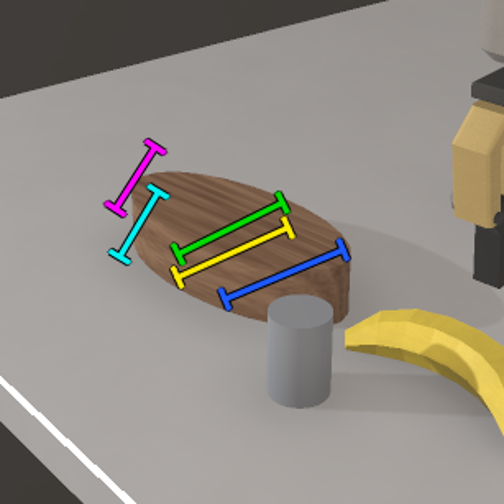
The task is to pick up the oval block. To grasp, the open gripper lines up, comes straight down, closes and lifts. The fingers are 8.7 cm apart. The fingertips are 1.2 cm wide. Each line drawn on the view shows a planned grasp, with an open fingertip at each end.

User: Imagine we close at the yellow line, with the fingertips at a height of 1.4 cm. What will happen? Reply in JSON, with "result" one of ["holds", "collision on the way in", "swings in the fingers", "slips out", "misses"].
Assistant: {"result": "holds"}
